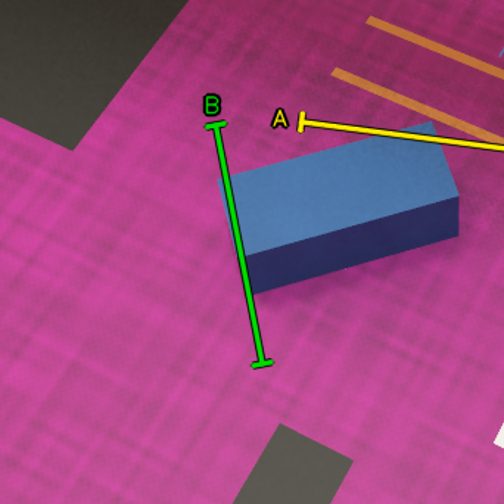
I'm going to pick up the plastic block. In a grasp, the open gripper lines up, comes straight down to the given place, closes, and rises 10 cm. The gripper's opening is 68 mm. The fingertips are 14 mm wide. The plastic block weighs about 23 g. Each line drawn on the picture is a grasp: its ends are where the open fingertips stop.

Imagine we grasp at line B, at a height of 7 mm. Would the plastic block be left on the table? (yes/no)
no
